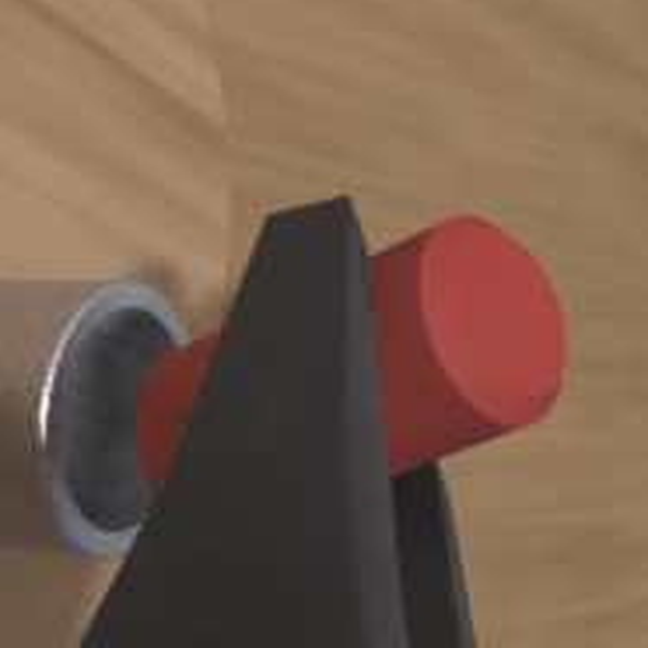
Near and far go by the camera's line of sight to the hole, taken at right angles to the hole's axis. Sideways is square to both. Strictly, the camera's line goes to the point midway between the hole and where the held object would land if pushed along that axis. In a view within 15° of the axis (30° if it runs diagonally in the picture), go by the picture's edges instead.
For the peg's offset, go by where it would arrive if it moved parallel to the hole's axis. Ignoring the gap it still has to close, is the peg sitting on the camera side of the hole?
No
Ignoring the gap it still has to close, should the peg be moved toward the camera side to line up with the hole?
Yes
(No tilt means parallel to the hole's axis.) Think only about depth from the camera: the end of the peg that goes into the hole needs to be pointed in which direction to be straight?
Toward the camera
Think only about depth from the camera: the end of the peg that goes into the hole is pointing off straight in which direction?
Away from the camera
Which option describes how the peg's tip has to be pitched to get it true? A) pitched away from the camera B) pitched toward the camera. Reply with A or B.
B
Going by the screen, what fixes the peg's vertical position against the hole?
Bring it higher
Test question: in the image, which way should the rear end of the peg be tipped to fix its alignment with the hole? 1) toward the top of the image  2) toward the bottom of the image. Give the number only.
2
